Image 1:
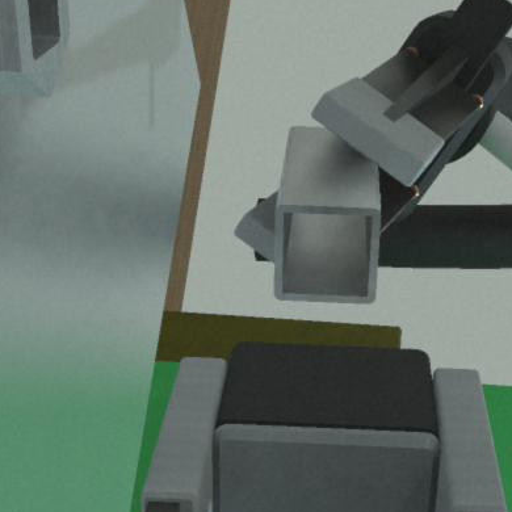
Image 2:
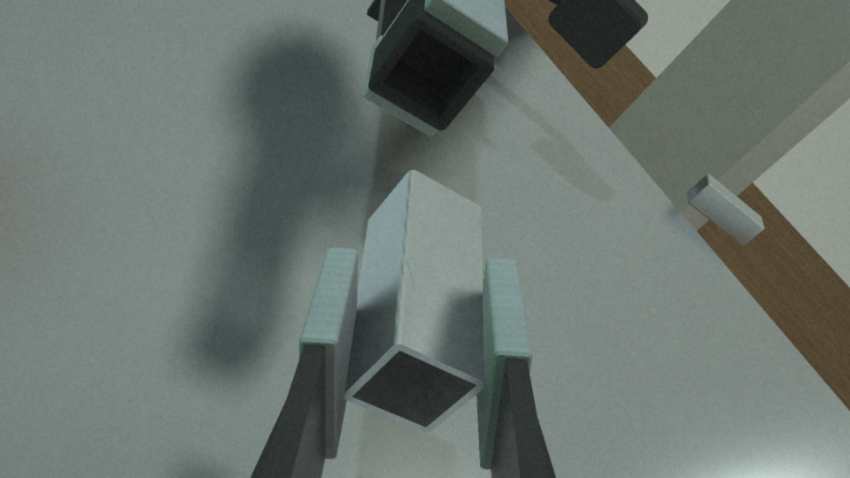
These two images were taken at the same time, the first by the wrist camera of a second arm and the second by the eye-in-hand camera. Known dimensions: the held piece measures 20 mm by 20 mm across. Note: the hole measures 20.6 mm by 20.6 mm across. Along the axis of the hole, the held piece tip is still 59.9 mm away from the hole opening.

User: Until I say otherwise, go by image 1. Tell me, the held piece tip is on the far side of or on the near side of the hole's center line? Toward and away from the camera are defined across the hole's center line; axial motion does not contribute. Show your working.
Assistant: Image 1: tip at (326, 255), hole at (327, 428)
Image 2: tip at (423, 215), hole at (430, 78)
Let g be the gap along the axis, d the offset away from image 1's camera, and s the offset to the right in image 1
s ≈ -1.7 mm
In image 1 it looks 33.2 mm out along the axis: 0.53 g - 0.85 d - 0.01 s = 33.2
In image 2 it looks 0.5 mm across the axis (right is positive): -0.87 d + 0.5 s = 0.5
Solving: g = 60.1 mm, d = -1.6 mm
=> near side
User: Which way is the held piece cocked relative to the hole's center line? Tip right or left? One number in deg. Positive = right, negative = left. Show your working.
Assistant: Tip at (326, 255)
50 mm back along its center line: (331, 169)
If it were straight, that would be at (331, 170)
The difference has a component of 0.5 px left
At about 4.31 px/mm, that's 0.5 / 4.31 = 0.1 mm
Its rear end leans asin(0.1 / 50) = 0° that way
=> 0
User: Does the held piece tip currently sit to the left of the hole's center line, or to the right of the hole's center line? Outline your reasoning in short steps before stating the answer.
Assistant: Tip at (326, 255), hole at (327, 428)
Gap along the axis ≈ 59.9 mm
Pushed straight in, it lands at (316, 418)
Its miss has a component of 11.4 px left
Scale that way ≈ 6.93 px/mm
Offset = 11.4 / 6.93 = 1.6 mm
=> left
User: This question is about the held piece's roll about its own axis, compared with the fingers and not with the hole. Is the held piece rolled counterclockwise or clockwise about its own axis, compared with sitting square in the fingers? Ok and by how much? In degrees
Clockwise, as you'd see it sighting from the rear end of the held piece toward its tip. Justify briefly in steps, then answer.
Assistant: Across its tip, its midline runs from (274, 253) to (378, 257)
Square in the fingers, that would run from (282, 228) to (369, 281)
So it's rolled about 31° clockwise
=> 31° clockwise
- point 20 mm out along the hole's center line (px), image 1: (330, 362)
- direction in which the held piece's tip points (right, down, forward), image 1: [-0.02, 0.46, -0.89]
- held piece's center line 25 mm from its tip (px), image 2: (419, 292)
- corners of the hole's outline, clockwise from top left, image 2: (420, 32), (479, 70), (439, 119), (382, 85)
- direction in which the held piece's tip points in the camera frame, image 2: [0.04, -0.67, 0.74]
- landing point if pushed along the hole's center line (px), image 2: (431, 84)
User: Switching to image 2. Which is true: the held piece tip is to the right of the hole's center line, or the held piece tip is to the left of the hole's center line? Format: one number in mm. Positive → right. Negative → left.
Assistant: 0.5
